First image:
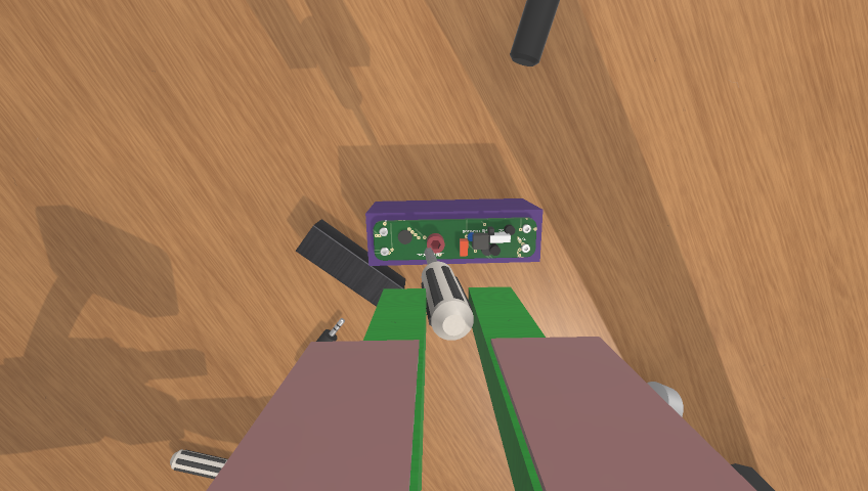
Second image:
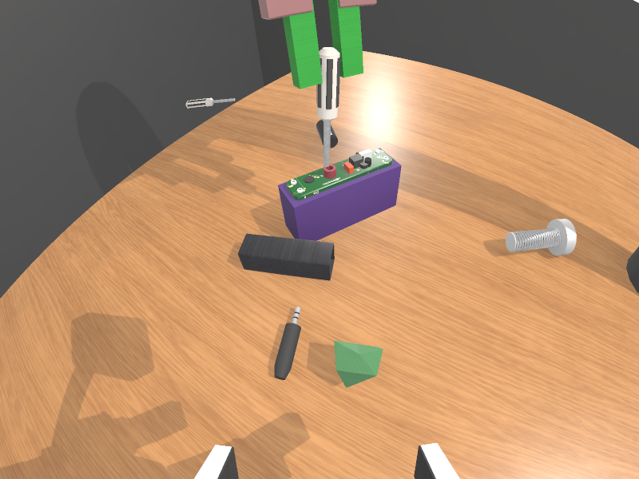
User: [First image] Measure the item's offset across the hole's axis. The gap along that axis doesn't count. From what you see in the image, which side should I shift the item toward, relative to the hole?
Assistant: The right
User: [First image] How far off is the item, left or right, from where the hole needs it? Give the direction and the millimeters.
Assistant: 3.6 mm left
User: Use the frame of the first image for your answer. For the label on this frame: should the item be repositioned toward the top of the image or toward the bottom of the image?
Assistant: Top
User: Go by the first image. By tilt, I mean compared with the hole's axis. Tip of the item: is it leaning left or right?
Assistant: Left.
